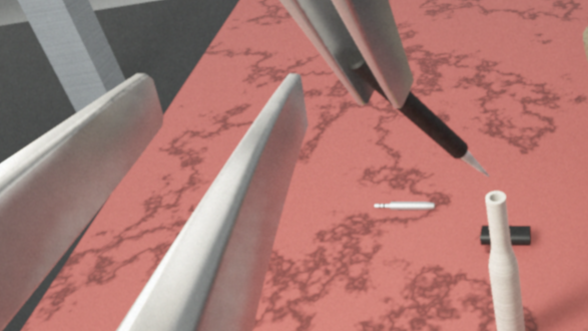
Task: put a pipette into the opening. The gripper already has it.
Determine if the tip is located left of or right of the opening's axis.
Left

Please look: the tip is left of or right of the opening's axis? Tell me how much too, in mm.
Left, 2.2 mm

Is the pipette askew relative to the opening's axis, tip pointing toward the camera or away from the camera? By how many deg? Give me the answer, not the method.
Away, 24°

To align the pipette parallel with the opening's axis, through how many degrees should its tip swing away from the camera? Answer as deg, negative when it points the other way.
-24

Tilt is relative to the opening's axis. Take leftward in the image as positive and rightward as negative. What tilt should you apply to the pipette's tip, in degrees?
24°

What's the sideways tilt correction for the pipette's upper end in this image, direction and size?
Right, 24°

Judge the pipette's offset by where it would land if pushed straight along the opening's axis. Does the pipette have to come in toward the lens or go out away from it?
in
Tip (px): (488, 176)
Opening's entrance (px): (495, 197)
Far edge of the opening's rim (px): (495, 193)
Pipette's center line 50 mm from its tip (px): (436, 129)
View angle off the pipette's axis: 37°
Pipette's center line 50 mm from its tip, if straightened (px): (477, 87)
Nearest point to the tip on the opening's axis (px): (493, 178)
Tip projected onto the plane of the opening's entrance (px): (491, 195)
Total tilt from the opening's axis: 33°
